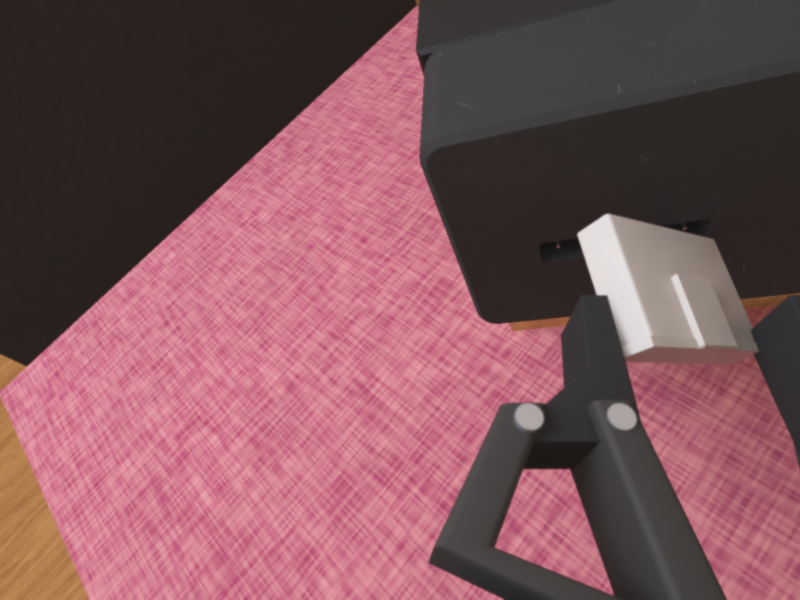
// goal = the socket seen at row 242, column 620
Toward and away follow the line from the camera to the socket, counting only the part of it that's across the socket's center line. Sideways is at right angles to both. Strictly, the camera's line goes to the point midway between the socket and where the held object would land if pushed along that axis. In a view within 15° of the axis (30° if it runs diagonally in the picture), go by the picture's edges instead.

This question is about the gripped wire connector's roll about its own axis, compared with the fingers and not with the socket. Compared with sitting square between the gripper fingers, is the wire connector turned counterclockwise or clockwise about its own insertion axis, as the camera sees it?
Clockwise
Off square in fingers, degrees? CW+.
+29.3°
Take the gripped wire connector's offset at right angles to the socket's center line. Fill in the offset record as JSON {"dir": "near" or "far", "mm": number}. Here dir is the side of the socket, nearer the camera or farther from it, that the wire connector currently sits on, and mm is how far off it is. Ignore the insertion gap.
{"dir": "near", "mm": 10.1}
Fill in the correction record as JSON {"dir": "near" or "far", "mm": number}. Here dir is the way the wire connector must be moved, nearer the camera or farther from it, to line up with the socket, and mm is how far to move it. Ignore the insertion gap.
{"dir": "far", "mm": 10.1}
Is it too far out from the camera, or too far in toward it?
Too far in toward the camera, 10.1 mm.
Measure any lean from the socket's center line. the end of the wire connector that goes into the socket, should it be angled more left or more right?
right
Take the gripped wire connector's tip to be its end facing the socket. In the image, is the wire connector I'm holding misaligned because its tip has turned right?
No
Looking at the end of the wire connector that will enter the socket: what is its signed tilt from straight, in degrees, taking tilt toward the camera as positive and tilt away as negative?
13.6°
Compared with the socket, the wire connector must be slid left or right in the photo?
Left
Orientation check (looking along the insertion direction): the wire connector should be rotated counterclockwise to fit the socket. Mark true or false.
True
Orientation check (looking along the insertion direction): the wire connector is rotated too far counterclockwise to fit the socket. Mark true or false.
False
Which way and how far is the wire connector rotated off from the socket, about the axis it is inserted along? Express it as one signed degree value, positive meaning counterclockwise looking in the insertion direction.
-47.2°
